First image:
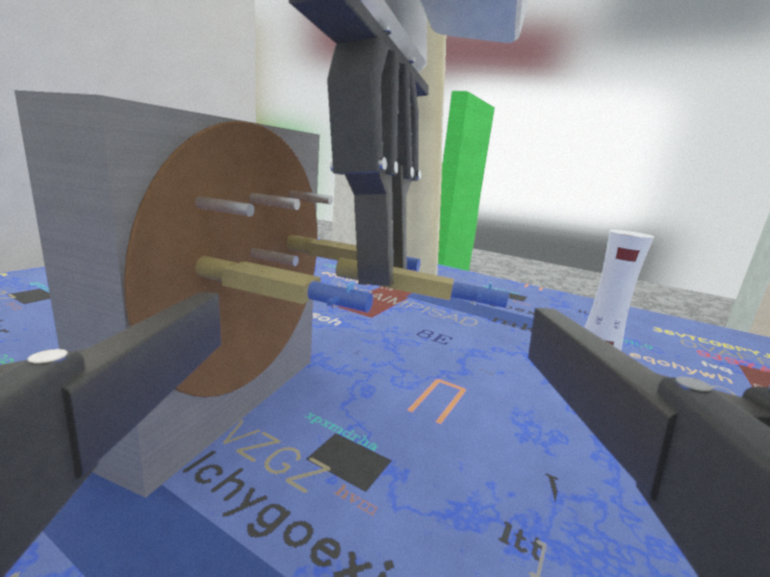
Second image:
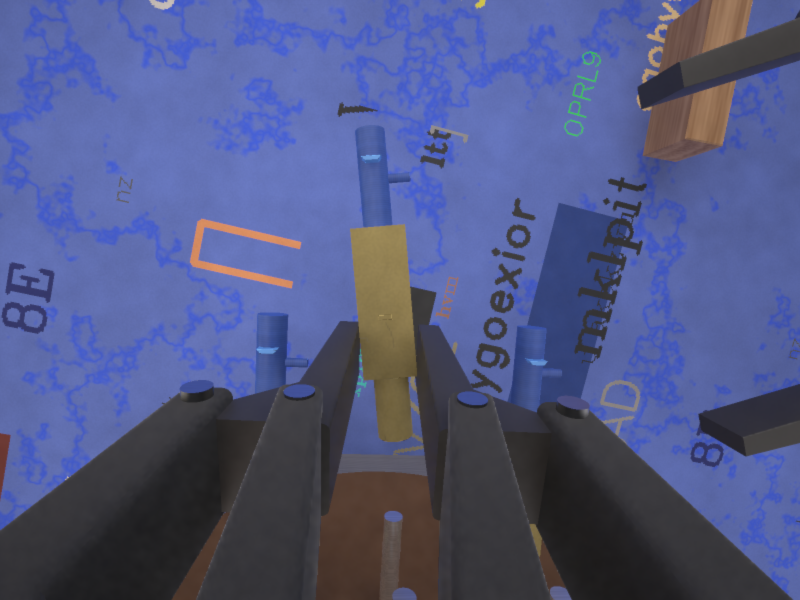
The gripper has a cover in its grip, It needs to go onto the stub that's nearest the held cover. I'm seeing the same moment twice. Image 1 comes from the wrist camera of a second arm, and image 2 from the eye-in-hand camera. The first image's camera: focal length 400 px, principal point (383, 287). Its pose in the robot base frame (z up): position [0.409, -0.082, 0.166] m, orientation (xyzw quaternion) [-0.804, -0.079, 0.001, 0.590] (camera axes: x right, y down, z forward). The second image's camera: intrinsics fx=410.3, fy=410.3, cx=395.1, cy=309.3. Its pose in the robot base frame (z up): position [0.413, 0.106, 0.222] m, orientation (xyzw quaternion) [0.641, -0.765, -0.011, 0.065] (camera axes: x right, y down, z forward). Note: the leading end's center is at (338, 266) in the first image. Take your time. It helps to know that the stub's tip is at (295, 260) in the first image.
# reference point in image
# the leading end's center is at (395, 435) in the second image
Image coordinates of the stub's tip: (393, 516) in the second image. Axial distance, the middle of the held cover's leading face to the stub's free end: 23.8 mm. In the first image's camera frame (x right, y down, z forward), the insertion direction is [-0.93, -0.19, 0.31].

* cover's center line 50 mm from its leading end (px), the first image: (438, 286)
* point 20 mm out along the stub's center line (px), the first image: (330, 267)
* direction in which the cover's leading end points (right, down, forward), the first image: [-0.97, -0.19, 0.17]
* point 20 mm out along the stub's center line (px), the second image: (397, 447)
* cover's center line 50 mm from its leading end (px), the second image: (380, 252)
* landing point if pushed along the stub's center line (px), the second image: (390, 518)
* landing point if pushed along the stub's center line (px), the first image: (296, 258)
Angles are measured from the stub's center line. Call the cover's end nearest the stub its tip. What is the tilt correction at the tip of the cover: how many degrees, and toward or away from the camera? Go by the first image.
9° away from the camera
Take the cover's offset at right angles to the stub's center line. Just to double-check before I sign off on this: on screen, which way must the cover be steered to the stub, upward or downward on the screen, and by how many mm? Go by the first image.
Downward, 1.2 mm
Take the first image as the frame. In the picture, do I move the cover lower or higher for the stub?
Move it lower in the picture.
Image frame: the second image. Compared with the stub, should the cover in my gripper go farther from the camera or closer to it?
It should go farther from the camera.
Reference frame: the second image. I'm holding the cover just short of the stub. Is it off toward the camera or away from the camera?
It's off toward the camera.
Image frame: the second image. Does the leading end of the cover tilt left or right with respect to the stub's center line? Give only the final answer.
right
